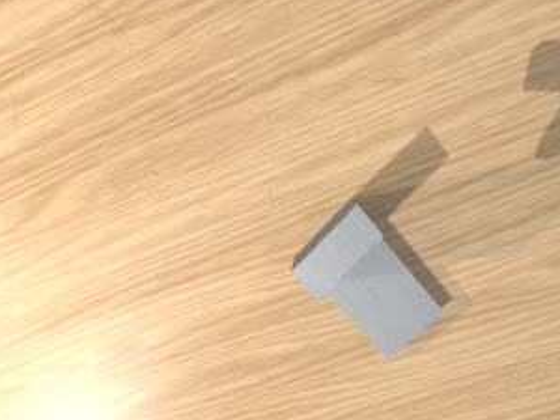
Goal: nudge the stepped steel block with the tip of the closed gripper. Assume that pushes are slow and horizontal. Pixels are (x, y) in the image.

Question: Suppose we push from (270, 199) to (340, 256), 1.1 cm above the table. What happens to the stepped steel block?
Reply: It slides along with almost no turn.
